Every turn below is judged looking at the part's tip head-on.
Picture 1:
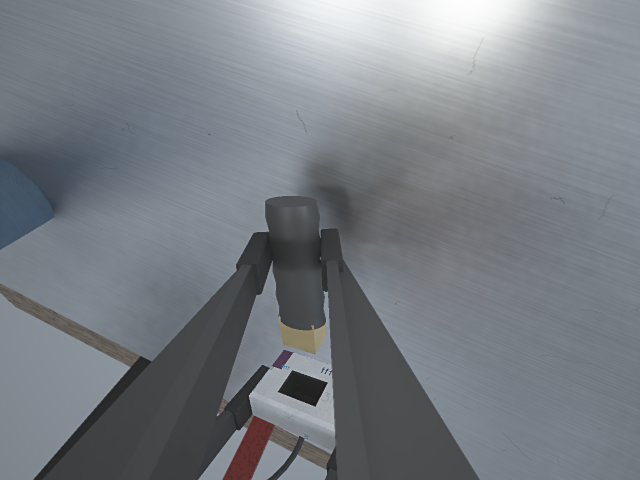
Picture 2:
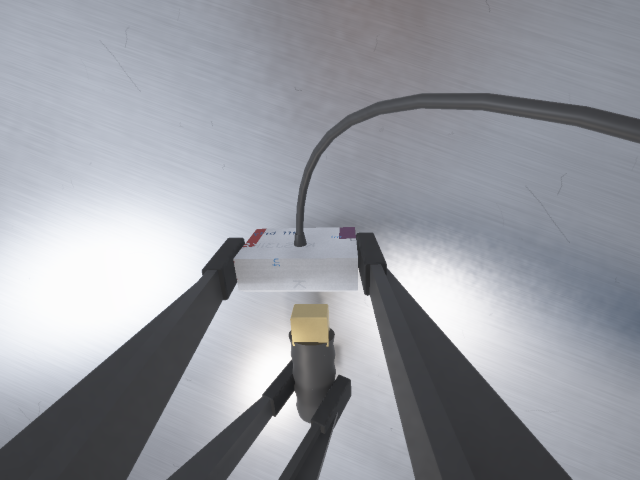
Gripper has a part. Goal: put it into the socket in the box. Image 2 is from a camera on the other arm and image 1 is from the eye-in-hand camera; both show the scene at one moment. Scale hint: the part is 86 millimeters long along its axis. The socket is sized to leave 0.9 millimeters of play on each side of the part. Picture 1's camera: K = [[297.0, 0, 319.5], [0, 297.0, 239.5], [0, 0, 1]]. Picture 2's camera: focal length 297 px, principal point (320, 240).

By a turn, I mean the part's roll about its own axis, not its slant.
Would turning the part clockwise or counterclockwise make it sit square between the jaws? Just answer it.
clockwise
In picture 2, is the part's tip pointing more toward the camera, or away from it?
toward
